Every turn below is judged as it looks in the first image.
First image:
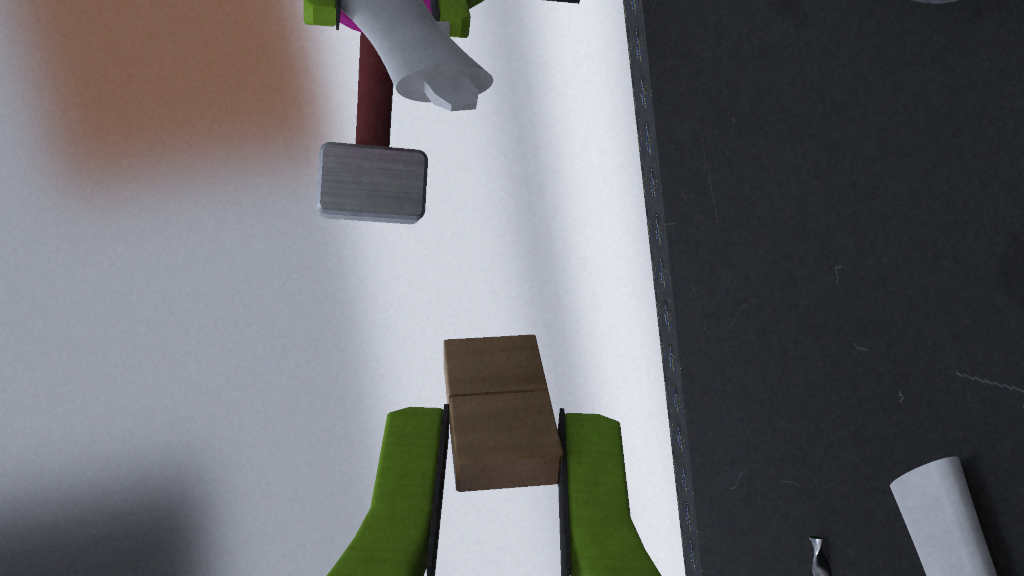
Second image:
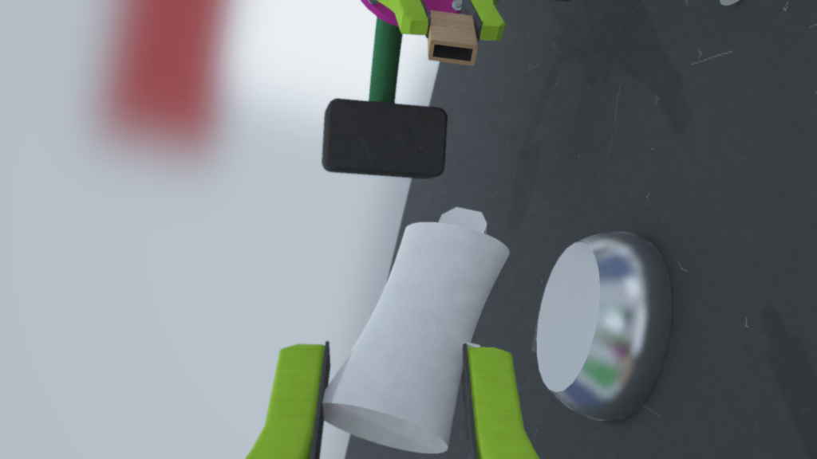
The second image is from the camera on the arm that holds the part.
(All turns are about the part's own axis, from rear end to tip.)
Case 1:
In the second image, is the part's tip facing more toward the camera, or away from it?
away
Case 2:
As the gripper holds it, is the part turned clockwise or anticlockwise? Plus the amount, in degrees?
0 degrees
